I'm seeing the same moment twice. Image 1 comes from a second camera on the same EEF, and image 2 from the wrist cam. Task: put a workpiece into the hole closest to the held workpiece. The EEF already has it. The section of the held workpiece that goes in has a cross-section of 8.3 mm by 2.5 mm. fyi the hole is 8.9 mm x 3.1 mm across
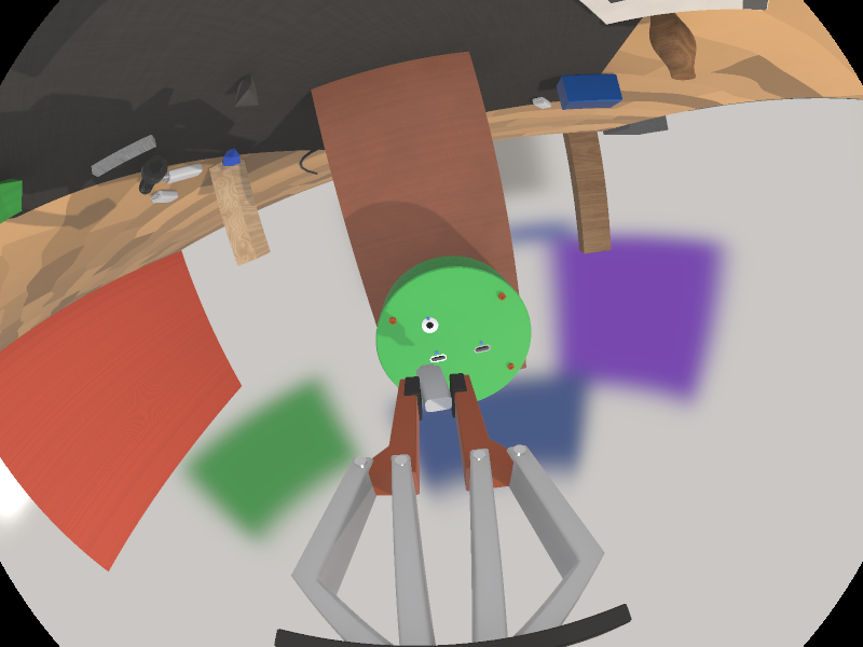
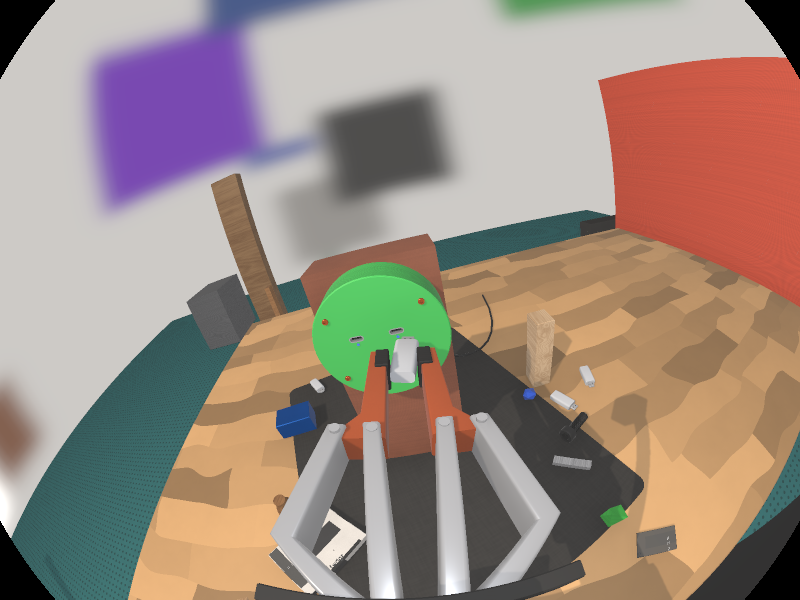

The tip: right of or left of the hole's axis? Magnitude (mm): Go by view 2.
7 mm right
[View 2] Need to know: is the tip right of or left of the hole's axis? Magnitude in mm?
7 mm right
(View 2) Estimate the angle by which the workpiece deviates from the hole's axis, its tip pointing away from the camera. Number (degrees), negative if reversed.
-1.5
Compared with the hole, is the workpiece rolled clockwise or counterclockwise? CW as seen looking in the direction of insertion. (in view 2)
Clockwise
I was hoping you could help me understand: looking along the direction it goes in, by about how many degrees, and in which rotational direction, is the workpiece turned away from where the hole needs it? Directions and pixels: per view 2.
9.2° clockwise
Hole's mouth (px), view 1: [438, 358]
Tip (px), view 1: [426, 366]
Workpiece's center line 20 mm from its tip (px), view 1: [432, 384]
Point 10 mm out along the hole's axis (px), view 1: [439, 367]
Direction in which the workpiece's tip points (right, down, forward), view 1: [-0.17, -0.38, 0.91]
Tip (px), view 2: [408, 337]
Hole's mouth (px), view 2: [396, 331]
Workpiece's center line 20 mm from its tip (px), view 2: [405, 357]
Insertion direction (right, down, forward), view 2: [-0.03, -0.41, 0.91]
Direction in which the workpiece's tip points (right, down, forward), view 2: [0.11, -0.44, 0.89]
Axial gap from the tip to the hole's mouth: 9 mm
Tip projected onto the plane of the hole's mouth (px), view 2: [407, 330]
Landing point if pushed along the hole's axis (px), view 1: [426, 358]
